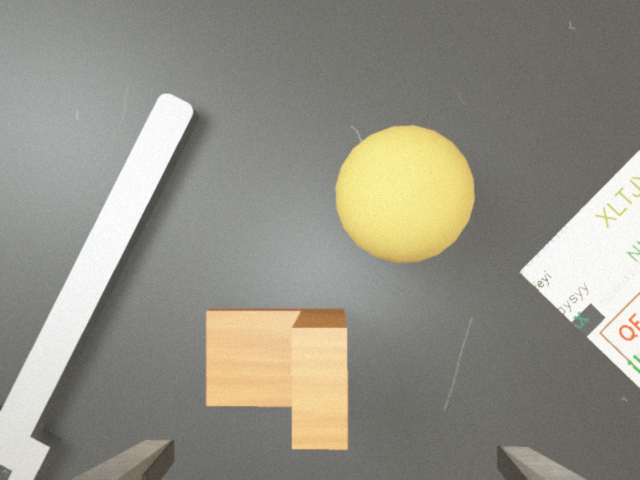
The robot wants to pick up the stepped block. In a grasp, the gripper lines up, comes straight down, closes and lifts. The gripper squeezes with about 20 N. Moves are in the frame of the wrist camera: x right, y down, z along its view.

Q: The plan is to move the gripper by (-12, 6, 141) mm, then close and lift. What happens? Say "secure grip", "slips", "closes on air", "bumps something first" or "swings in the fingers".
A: secure grip

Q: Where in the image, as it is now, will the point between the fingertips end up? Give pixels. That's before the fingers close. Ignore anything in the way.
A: (305, 350)

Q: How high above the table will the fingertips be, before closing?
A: 16 mm

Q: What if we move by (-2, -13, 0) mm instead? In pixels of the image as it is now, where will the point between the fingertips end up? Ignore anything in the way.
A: (326, 402)

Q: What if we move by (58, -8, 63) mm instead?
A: (479, 361)

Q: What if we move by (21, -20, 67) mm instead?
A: (381, 328)

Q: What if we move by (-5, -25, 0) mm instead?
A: (314, 357)

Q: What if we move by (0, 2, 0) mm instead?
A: (334, 462)

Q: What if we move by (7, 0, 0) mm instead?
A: (361, 454)

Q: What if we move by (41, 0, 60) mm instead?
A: (436, 383)

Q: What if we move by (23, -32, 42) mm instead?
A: (396, 306)
